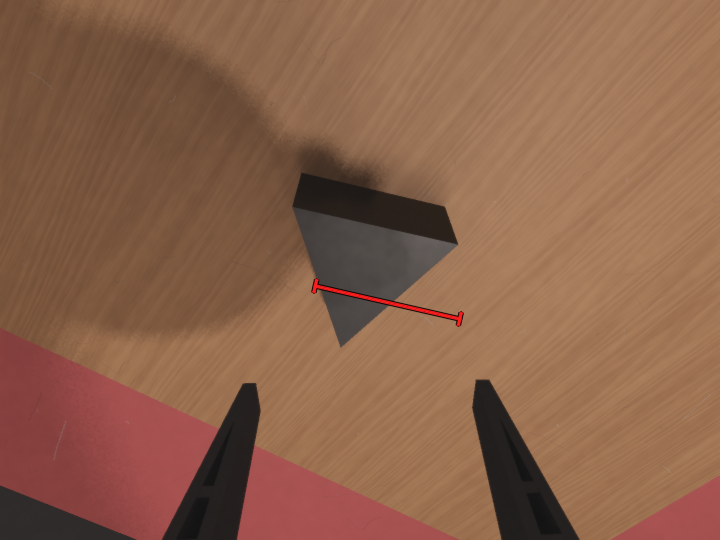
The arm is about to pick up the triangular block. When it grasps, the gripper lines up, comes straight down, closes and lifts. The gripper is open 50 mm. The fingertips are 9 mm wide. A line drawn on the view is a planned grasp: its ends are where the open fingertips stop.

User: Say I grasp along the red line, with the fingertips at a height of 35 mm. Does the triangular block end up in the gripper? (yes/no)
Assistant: no
